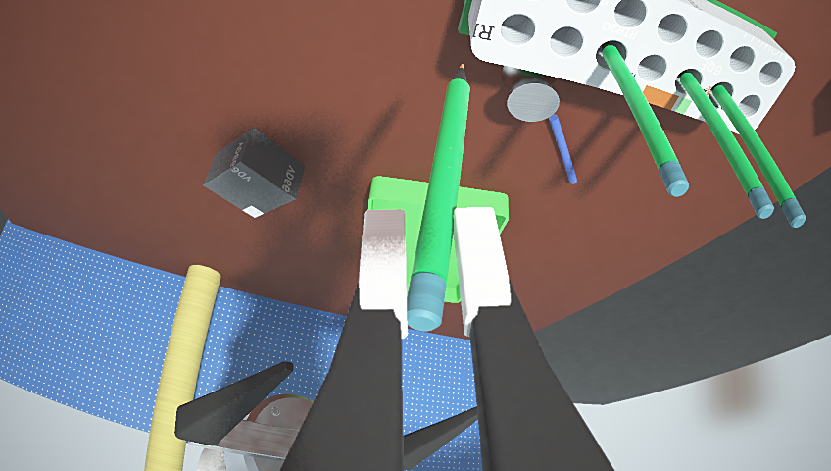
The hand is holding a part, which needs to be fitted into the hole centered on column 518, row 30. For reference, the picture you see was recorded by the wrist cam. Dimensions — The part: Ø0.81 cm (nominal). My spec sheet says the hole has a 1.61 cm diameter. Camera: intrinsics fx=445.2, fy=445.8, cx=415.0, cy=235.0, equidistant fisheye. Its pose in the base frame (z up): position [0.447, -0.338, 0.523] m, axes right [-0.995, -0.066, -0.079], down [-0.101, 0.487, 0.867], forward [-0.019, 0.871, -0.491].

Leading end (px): (462, 64)
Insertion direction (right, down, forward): [0.06, -0.78, 0.62]
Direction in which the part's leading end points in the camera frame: [0.15, -0.75, 0.64]
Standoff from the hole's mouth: 34.2 mm
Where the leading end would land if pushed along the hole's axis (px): (460, 28)
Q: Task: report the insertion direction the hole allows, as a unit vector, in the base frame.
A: [0.01, 0.15, -0.99]
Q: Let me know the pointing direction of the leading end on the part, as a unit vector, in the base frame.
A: [-0.09, 0.19, -0.98]
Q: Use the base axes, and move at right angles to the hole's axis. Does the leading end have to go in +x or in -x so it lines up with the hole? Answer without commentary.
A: -x
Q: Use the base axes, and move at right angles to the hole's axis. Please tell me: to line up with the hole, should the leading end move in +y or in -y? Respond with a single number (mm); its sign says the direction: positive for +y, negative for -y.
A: -2.9
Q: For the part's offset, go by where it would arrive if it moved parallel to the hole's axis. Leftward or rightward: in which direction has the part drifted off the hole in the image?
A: Leftward
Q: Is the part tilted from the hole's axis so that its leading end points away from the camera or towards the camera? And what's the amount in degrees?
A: 4 degrees away
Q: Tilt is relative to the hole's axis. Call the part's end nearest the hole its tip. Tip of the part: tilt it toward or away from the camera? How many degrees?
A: Toward, 4°
